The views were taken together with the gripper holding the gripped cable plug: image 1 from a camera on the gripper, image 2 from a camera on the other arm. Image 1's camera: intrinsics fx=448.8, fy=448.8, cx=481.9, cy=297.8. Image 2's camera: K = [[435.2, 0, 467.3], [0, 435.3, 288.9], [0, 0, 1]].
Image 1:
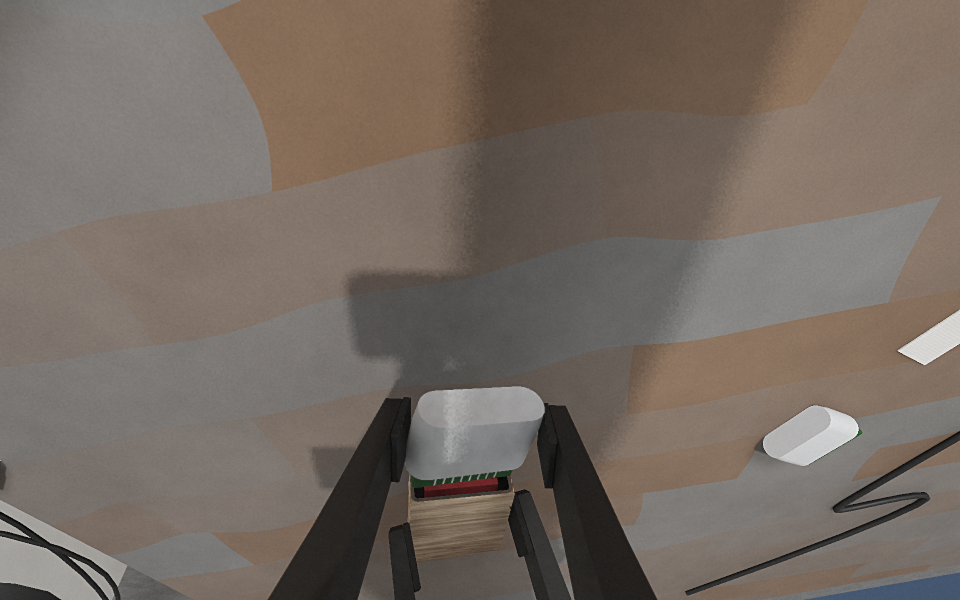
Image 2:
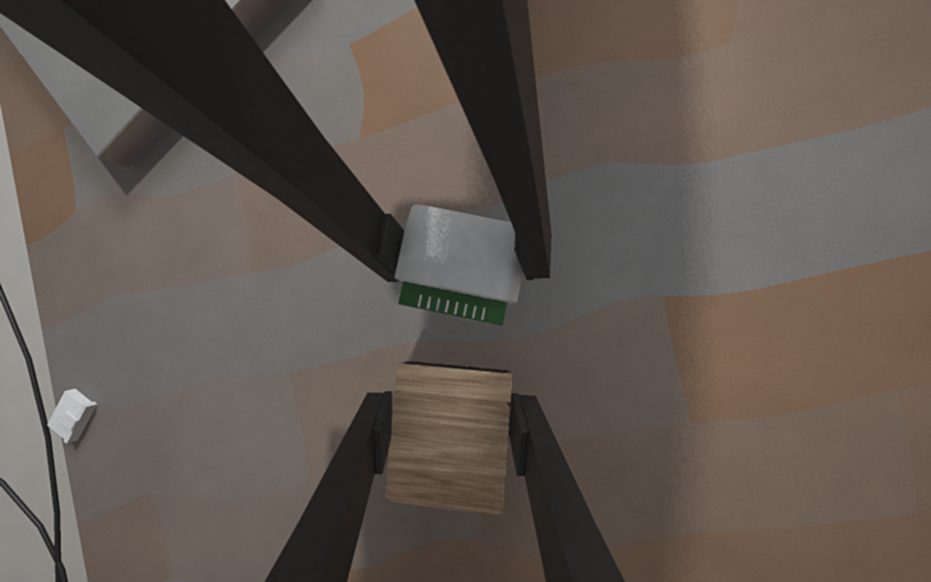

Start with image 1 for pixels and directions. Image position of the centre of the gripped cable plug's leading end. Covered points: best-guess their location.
[461, 470]
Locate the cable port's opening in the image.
[461, 482]
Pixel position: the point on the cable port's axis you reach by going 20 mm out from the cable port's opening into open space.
[467, 445]
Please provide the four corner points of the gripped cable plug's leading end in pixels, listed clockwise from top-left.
[408, 465], [504, 454], [512, 475], [412, 488]
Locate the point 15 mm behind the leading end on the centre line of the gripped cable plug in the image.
[472, 439]
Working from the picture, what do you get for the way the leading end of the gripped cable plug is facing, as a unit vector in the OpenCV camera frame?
[-0.23, 0.80, 0.55]
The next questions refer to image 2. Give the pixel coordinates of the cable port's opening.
[456, 367]
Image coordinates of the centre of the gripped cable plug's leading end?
[450, 314]
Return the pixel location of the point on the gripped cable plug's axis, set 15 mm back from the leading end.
[460, 265]
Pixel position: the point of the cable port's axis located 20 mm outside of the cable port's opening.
[461, 301]
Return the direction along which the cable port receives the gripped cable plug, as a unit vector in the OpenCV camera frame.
[-0.08, 0.99, -0.07]
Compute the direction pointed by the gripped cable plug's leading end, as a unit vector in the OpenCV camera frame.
[-0.20, 0.98, -0.04]
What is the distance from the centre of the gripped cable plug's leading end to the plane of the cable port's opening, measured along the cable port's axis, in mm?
16
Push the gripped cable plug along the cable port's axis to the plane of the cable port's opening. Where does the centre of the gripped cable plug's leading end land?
[446, 368]
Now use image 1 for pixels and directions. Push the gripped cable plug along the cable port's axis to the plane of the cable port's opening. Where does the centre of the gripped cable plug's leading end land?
[457, 499]
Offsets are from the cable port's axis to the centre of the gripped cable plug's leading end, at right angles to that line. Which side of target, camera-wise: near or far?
Near.
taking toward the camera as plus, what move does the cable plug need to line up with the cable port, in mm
-6 mm
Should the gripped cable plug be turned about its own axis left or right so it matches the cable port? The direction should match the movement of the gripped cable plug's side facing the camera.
Left
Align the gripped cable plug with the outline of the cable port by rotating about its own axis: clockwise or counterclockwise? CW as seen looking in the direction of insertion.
Clockwise
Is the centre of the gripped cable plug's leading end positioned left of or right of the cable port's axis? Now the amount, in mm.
1 mm left
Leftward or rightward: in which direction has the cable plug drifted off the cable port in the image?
Leftward
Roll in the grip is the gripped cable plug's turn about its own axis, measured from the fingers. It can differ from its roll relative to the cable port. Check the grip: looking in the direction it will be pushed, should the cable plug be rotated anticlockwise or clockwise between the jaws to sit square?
It should be rotated clockwise between the jaws.
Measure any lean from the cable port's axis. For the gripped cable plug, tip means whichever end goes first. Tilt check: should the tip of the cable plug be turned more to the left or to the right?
right
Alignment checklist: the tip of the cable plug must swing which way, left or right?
right
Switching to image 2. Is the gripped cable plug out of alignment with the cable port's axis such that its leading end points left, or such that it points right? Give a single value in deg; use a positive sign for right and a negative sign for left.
-7
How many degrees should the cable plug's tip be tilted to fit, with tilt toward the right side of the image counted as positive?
7°
